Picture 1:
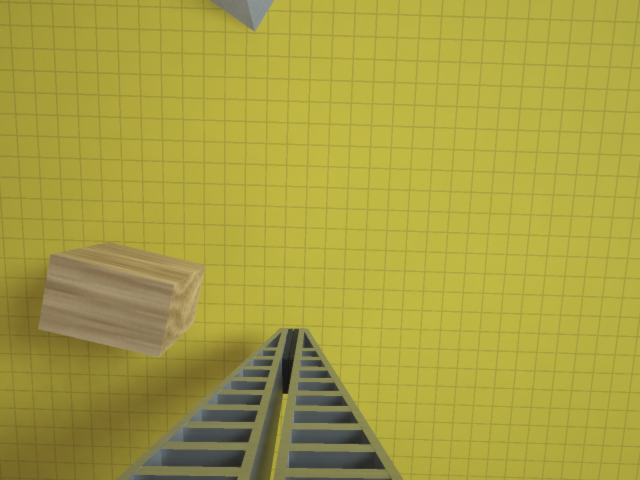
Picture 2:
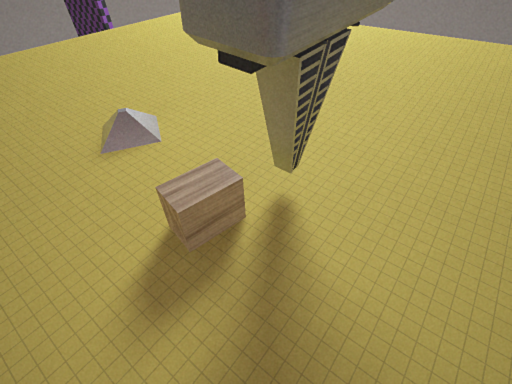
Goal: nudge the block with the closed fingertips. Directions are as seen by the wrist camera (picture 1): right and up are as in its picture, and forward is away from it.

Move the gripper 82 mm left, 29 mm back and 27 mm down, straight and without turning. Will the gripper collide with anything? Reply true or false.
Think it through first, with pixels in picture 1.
Path of the gripper's tip: (293, 343) to (20, 457)
Height above the table: 15 mm to 47 mm
Nothing is in the way.
Answer: false
